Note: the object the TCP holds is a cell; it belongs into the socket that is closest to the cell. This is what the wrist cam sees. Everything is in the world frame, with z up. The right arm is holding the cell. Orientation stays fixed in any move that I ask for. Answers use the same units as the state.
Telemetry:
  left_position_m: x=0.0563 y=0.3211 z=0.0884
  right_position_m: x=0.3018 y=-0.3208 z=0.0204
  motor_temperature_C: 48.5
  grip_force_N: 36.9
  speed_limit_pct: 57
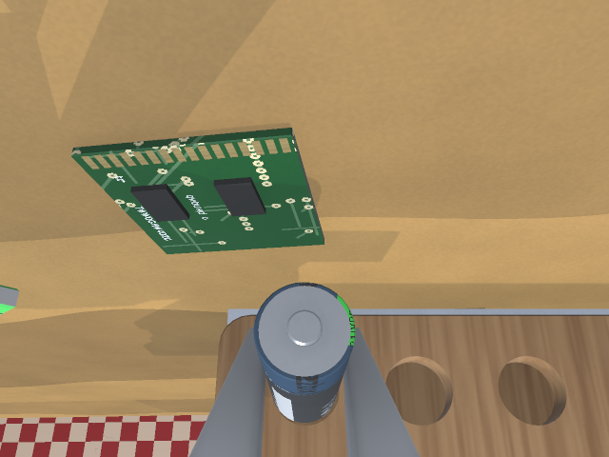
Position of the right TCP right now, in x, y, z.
x=0.3018 y=-0.3208 z=0.0204
